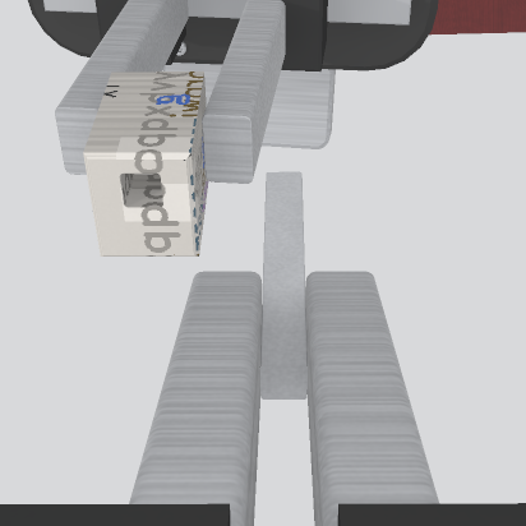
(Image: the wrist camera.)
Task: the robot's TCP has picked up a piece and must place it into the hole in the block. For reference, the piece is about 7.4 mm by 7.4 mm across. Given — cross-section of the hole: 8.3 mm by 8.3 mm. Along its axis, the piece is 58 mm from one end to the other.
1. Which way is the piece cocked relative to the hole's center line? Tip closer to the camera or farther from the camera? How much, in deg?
0 degrees
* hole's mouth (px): [142, 191]
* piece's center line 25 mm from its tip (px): [284, 259]
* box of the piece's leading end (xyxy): [266, 172, 302, 202]
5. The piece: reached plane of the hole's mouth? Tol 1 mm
yes
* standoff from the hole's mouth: 0 mm
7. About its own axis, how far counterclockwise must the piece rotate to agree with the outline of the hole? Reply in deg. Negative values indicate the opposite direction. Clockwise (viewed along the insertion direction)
0
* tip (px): [284, 187]
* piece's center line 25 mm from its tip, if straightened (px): [284, 258]
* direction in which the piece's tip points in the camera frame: [0.00, -0.64, 0.77]
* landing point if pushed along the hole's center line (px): [284, 186]
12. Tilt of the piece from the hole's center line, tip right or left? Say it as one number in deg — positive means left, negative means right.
0
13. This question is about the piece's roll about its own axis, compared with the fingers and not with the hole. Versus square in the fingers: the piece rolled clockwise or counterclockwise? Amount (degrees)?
0 degrees
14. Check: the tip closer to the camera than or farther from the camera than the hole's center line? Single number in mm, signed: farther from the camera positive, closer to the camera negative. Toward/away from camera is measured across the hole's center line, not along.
-6
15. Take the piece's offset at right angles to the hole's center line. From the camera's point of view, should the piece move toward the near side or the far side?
Toward the far side.
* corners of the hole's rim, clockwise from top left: [119, 173], [160, 173], [163, 207], [124, 207]
